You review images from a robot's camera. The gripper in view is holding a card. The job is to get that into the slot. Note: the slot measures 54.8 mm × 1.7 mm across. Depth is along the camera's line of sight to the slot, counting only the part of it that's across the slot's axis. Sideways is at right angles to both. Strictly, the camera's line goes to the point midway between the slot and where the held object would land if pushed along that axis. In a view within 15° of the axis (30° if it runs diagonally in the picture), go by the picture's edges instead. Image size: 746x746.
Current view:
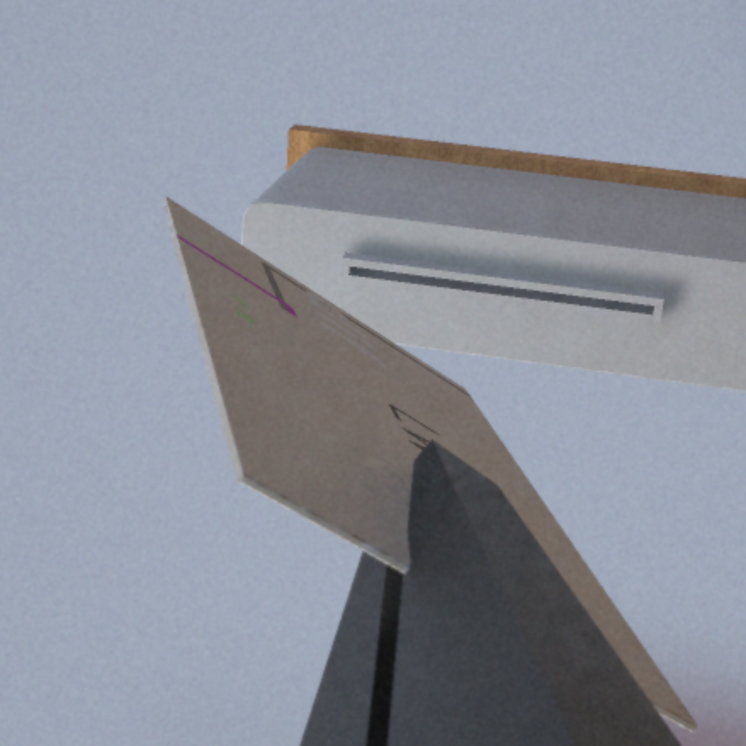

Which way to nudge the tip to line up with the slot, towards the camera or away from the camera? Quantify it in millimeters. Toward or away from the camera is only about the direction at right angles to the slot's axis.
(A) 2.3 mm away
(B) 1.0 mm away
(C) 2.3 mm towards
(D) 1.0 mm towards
A
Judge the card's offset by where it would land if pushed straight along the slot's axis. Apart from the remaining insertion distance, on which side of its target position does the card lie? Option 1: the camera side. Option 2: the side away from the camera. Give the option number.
1
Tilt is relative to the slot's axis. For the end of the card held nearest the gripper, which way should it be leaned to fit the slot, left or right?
left
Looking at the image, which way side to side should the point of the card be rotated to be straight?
Right
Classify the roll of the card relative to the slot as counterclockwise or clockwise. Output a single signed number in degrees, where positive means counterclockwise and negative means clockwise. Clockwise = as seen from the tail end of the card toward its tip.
-32
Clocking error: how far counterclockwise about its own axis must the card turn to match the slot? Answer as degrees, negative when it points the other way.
32
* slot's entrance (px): (499, 290)
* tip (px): (322, 300)
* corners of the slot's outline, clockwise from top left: (352, 266), (650, 305), (649, 314), (352, 275)
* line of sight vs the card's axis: 22 deg
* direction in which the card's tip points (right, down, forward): [-0.23, -0.43, 0.87]
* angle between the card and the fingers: 14 deg
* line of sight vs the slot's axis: 18 deg
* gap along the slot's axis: 48.1 mm
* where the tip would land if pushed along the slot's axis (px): (378, 218)
